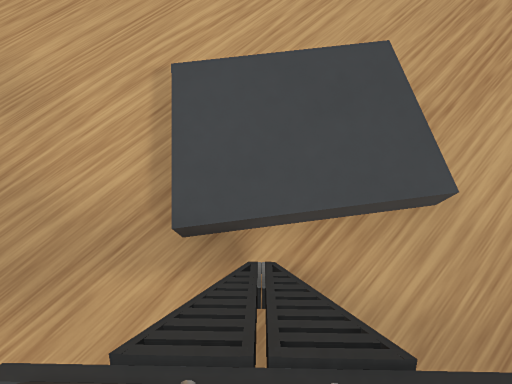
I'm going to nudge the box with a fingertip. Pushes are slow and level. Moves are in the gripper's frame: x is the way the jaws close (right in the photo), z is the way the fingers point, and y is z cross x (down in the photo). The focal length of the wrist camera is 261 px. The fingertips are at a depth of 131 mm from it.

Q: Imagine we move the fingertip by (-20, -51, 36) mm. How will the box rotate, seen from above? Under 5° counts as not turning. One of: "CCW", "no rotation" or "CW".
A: CW
